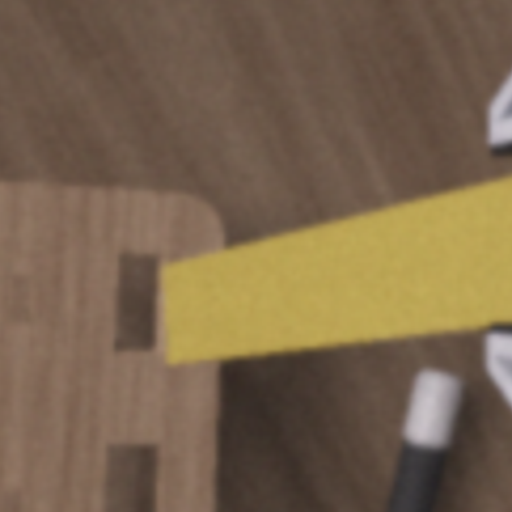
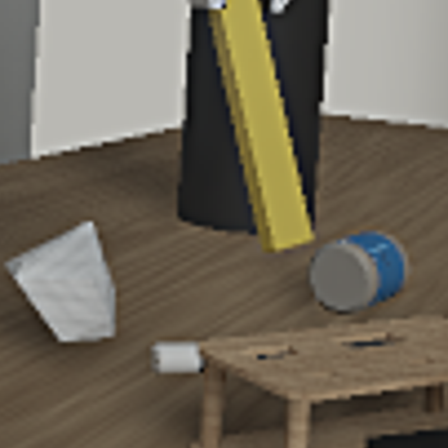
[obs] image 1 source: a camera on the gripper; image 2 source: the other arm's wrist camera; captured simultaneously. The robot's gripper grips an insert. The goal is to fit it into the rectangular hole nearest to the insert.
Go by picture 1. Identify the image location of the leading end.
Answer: (178, 315)
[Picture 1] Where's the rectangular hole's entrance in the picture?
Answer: (140, 303)
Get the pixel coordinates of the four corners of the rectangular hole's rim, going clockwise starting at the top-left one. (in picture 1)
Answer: (122, 255), (162, 257), (158, 351), (118, 350)
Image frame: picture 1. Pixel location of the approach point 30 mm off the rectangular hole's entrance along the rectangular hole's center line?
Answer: (202, 313)
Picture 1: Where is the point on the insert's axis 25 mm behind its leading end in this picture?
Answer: (301, 292)
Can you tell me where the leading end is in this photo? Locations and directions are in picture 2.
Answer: (288, 247)
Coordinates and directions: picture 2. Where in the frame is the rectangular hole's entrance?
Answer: (273, 351)
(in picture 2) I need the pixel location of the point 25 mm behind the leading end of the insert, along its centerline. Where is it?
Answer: (264, 143)
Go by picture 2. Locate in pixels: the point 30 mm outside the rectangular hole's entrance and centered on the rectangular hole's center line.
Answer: (282, 227)
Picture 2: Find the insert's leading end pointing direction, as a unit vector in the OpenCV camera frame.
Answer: [0.20, 0.97, -0.12]
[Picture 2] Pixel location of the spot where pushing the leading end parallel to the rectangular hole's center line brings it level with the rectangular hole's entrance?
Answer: (280, 353)
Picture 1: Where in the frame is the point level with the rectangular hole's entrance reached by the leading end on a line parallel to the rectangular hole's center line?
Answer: (128, 306)
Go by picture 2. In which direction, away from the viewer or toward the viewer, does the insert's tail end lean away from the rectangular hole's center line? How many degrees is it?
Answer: 6.1 deg away
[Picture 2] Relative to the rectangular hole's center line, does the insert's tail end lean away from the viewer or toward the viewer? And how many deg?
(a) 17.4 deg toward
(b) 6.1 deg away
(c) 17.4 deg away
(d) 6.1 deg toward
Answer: b
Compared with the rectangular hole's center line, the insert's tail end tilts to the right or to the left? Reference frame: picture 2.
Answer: left
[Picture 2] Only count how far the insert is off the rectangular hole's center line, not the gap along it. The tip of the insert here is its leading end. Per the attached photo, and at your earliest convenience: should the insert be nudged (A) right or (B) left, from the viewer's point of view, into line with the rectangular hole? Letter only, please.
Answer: B
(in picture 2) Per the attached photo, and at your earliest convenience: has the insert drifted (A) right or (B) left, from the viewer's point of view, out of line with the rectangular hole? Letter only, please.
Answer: A
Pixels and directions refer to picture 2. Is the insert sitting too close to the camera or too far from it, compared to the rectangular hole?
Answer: Too close
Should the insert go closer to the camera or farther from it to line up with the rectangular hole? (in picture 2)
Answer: Farther
